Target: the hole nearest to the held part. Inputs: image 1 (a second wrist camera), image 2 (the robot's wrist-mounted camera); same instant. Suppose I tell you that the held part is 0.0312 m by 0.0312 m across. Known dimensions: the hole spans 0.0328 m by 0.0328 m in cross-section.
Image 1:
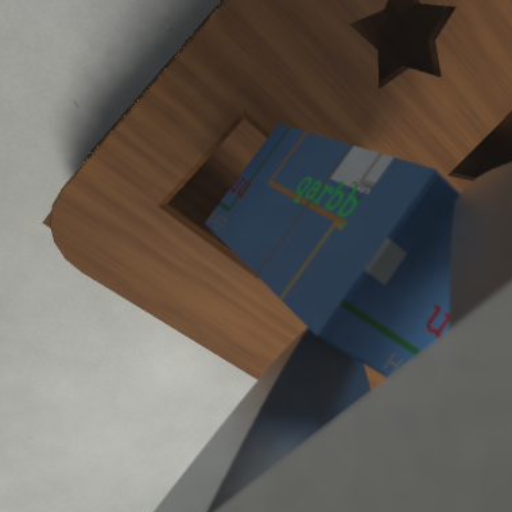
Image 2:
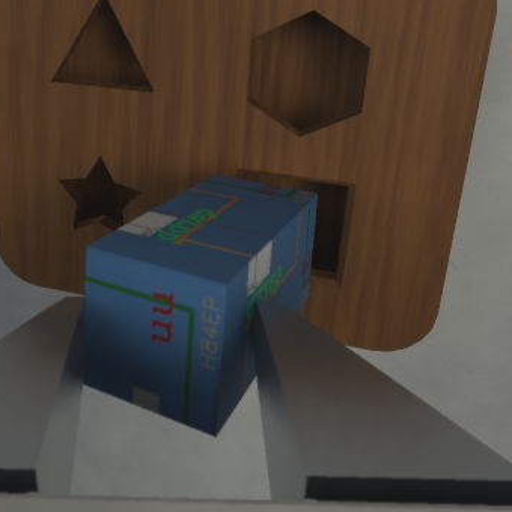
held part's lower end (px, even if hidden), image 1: (286, 206)
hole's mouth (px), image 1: (251, 200)
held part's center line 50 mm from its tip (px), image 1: (377, 262)
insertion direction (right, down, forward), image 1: [-0.26, -0.43, 0.87]
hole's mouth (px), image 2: (289, 228)
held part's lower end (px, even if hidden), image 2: (261, 233)
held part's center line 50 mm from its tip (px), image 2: (191, 298)
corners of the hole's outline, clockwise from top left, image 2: (241, 173), (349, 188), (336, 282), (233, 265)
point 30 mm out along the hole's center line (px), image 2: (284, 277)
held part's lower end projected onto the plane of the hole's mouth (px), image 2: (264, 212)
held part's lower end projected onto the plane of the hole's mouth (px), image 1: (281, 189)
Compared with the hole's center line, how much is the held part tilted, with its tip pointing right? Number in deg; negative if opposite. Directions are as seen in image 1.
-16
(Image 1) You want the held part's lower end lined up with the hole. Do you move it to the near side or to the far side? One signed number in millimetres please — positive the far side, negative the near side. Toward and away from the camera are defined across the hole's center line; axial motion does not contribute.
1.2
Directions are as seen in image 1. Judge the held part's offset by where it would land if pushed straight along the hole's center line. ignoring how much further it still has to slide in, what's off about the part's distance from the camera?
it's too close
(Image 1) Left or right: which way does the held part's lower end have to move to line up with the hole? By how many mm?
left, 9.0 mm
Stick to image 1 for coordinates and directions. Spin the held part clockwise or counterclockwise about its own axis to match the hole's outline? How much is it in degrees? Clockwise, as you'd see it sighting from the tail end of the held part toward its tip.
clockwise, 2°
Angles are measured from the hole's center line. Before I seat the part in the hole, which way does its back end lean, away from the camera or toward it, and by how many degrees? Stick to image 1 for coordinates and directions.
Toward the camera, by 3 degrees.
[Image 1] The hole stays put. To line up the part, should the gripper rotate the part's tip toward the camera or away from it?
Rotate the tip 3° toward the camera.
